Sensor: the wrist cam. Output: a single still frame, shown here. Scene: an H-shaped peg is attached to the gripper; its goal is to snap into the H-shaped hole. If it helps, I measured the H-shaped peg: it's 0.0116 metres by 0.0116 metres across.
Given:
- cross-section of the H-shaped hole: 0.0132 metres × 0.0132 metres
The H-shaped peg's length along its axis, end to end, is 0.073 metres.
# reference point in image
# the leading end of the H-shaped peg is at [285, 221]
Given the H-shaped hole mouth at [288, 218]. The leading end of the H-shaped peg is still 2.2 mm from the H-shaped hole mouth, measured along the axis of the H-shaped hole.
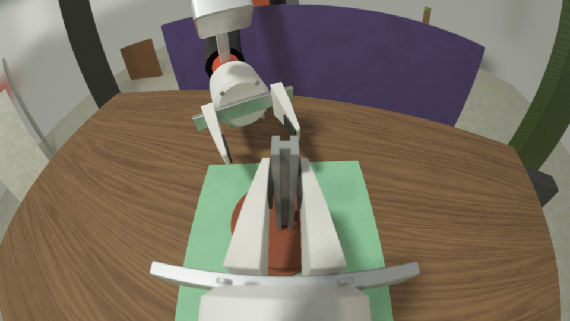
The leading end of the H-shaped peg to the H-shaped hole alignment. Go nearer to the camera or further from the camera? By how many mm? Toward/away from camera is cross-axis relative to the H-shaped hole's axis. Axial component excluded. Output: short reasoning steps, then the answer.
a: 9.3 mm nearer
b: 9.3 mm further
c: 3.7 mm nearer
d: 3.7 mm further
Leading end at [285, 221], H-shaped hole at [288, 218]
Gap along the axis ≈ 2.2 mm
Pushed straight in, it lands at [285, 223]
Its miss has a component of 4.6 px nearer to the camera
Scale that way ≈ 1.23 px/mm
Offset = 4.6 / 1.23 = 3.7 mm
Answer: d

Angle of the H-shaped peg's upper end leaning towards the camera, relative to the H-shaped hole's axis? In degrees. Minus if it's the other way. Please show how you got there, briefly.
Leading end at [285, 221]
50 mm back along its center line: [285, 178]
If it were straight, that would be at [280, 178]
The difference has a component of 0.6 px nearer to the camera
At about 1.55 px/mm, that's 0.6 / 1.55 = 0.4 mm
Its upper end leans asin(0.4 / 50) = 0° that way
Answer: 0

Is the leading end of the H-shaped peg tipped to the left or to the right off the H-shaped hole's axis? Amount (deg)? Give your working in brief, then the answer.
Leading end at [285, 221]
50 mm back along its center line: [285, 178]
If it were straight, that would be at [280, 178]
The difference has a component of 4.4 px to the right
At about 1.98 px/mm, that's 4.4 / 1.98 = 2.2 mm
Its upper end leans asin(2.2 / 50) = 3° that way, so its leading end points to the left
Answer: 3° left

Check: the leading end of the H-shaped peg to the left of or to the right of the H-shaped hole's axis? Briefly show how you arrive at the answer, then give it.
Leading end at [285, 221], H-shaped hole at [288, 218]
Gap along the axis ≈ 2.2 mm
Pushed straight in, it lands at [285, 223]
Its miss has a component of 4.0 px to the left
Scale that way ≈ 1.39 px/mm
Offset = 4.0 / 1.39 = 2.9 mm
Answer: left

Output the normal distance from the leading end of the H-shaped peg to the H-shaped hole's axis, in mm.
4.7
